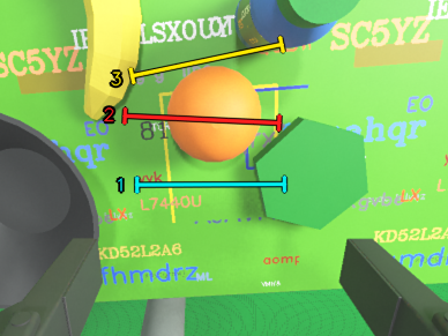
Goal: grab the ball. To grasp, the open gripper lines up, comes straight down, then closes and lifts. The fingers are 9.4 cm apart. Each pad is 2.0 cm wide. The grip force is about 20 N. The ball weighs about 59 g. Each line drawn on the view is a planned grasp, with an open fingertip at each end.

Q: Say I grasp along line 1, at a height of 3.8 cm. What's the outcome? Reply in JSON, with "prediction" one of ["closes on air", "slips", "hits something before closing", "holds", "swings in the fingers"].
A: {"prediction": "closes on air"}
